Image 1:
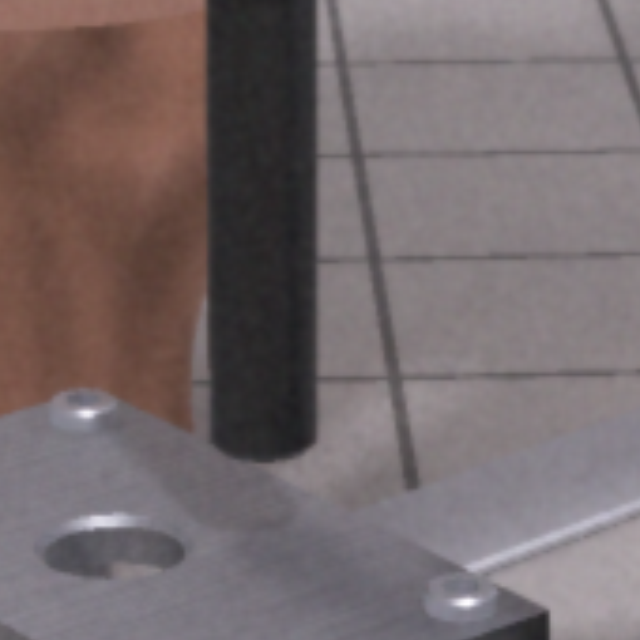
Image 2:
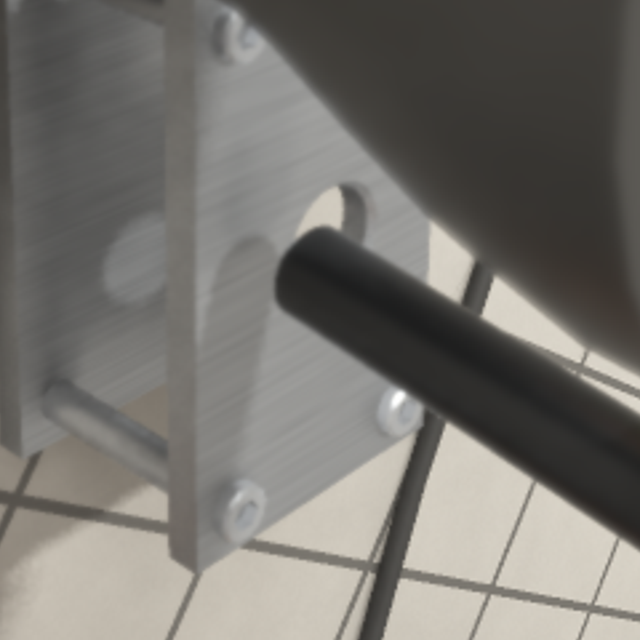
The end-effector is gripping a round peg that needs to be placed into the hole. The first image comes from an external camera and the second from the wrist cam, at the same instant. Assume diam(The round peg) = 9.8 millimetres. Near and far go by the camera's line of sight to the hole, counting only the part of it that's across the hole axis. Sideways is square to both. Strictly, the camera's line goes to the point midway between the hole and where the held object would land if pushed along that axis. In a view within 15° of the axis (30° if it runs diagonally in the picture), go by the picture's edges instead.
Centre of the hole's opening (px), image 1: (114, 546)
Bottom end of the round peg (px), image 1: (263, 449)
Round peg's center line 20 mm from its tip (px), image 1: (262, 232)
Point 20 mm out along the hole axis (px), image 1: (106, 336)
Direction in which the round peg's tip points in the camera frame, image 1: [-0.03, 0.95, 0.32]
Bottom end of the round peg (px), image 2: (303, 265)
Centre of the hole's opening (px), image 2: (334, 242)
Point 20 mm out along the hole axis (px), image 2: (475, 306)
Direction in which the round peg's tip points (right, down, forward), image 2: [-0.71, -0.28, 0.65]
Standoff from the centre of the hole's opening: 7.6 mm
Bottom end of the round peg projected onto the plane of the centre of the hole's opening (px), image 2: (251, 241)
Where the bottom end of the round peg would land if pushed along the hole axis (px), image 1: (265, 526)
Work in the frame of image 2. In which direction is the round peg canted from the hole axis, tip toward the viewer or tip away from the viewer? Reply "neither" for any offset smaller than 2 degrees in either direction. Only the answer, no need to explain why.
neither
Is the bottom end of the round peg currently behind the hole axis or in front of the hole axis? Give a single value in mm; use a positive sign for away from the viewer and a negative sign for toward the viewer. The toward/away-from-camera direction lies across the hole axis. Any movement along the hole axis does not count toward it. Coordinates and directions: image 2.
-13.5
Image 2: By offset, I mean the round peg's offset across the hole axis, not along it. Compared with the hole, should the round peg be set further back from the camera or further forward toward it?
Further back
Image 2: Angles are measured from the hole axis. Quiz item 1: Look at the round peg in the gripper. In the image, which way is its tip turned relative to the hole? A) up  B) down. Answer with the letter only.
A
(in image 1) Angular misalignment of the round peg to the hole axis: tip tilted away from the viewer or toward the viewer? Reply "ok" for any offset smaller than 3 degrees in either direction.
Toward
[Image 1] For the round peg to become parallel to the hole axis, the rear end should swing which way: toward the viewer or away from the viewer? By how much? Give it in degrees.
6 degrees toward
